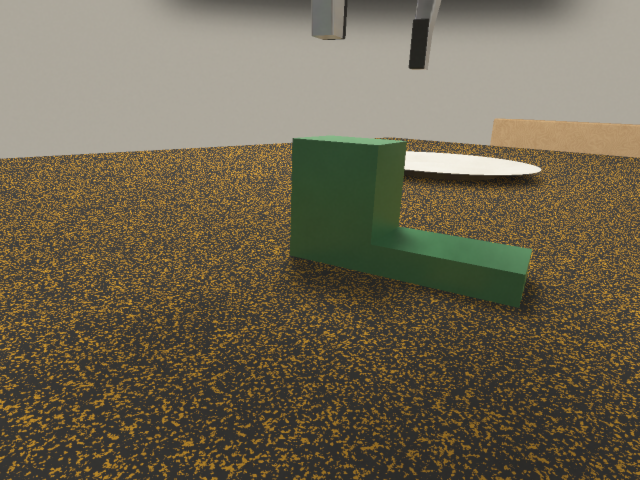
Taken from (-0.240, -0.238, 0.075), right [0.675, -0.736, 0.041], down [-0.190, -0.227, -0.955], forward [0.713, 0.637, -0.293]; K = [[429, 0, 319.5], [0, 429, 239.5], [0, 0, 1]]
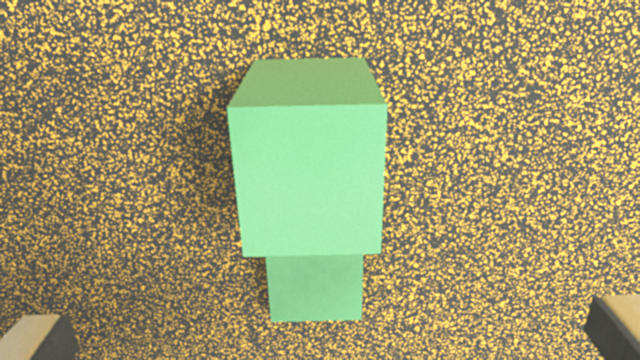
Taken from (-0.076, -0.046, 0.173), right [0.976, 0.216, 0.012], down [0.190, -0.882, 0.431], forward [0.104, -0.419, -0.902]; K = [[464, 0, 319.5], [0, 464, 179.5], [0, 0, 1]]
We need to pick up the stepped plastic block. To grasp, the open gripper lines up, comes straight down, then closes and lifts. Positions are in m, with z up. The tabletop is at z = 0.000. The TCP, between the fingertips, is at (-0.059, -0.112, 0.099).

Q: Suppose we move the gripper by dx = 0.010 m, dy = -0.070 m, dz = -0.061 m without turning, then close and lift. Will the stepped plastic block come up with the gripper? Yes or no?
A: No

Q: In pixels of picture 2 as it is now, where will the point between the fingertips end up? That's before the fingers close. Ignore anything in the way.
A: (311, 350)

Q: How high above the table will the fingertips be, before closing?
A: 0.038 m

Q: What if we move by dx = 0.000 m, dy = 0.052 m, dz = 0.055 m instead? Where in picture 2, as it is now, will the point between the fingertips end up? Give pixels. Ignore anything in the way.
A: (576, 314)

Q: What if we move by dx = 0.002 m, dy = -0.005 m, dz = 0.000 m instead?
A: (332, 341)

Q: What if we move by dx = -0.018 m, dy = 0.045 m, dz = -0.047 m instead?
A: (295, 47)

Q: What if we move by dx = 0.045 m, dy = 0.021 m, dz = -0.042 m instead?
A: (496, 185)

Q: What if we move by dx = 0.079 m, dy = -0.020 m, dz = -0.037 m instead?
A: (557, 326)
